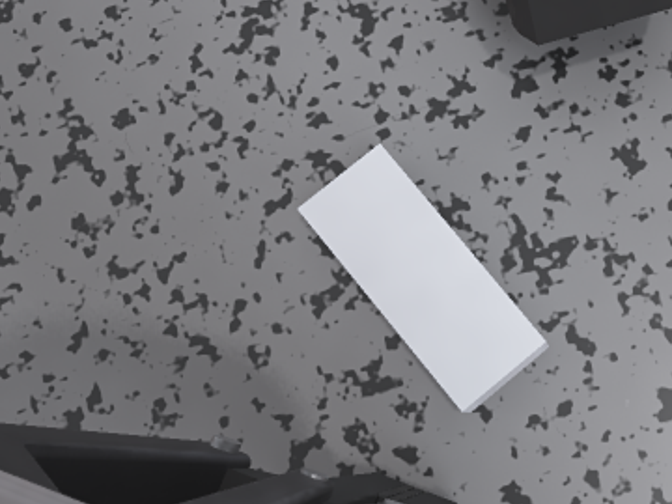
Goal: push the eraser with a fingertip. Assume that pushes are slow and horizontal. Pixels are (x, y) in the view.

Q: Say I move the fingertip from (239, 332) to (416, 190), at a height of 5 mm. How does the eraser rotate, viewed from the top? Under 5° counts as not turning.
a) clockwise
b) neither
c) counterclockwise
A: a

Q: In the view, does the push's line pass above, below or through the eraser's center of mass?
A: Above it

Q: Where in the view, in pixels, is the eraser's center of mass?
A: (425, 279)

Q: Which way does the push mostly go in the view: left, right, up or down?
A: right
